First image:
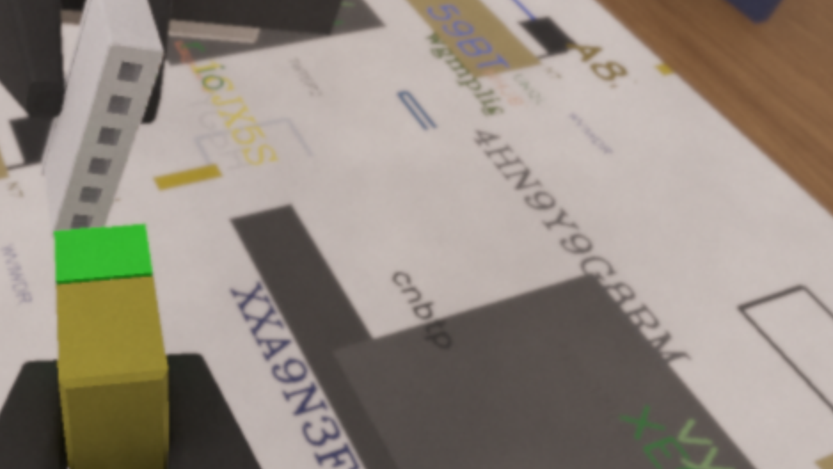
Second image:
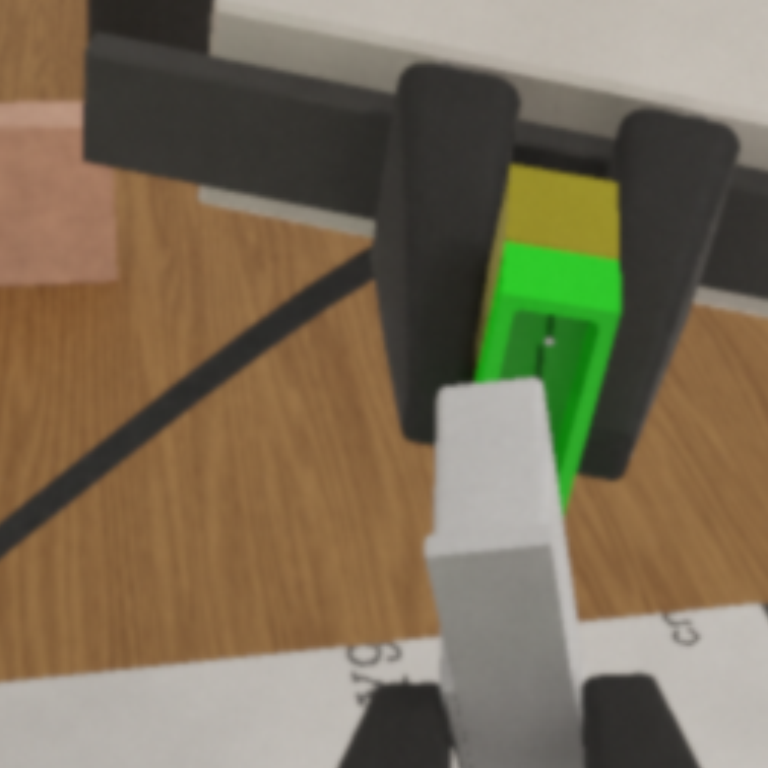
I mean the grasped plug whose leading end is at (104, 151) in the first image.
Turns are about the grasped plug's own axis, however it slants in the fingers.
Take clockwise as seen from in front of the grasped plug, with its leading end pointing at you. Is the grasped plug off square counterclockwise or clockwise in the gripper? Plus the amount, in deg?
Clockwise, 5°
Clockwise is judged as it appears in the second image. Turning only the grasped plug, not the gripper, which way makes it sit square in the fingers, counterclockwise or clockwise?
Clockwise
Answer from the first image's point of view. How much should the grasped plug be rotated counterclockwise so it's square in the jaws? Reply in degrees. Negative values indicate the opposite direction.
5
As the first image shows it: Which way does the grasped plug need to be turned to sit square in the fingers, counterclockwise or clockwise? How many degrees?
Counterclockwise, 5°
